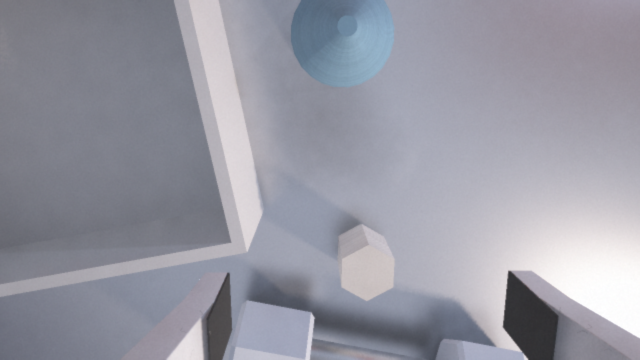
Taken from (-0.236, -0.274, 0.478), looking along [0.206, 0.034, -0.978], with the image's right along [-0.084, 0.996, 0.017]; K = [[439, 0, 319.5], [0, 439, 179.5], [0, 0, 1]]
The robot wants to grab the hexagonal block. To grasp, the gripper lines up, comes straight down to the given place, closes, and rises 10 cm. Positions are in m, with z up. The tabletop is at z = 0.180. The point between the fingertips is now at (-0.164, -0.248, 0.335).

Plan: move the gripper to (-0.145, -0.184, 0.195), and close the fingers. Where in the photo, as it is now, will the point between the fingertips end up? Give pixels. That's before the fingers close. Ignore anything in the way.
(434, 233)

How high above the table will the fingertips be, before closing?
0.015 m

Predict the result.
A finger hits the hexagonal block on the way in.

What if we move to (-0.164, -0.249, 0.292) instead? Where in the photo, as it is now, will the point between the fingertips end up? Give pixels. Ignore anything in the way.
(354, 254)

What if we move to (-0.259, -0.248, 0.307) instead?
(386, 29)
